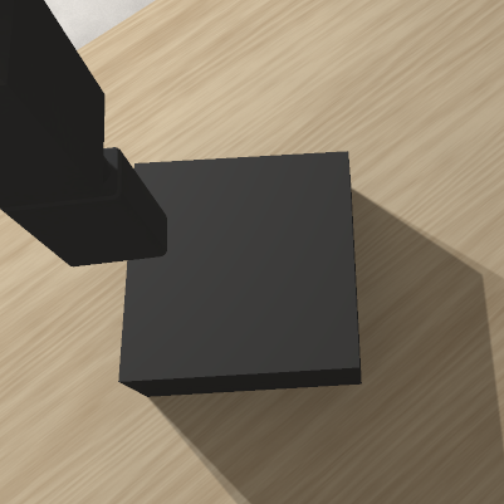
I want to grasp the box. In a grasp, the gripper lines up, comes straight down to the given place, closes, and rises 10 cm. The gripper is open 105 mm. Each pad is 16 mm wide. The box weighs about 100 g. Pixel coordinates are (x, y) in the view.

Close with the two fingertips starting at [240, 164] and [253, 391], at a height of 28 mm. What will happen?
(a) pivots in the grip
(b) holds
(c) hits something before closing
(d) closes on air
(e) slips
b
